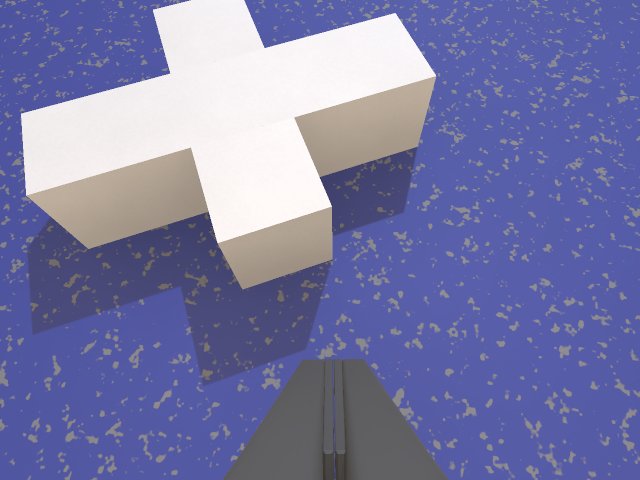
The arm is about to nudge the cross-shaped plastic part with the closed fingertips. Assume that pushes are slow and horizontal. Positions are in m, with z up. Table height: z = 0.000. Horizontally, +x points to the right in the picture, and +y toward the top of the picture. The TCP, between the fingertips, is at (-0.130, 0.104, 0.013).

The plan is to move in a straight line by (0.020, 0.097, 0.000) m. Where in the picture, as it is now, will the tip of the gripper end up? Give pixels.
(393, 69)

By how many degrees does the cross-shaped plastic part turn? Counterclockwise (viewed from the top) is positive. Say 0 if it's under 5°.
31
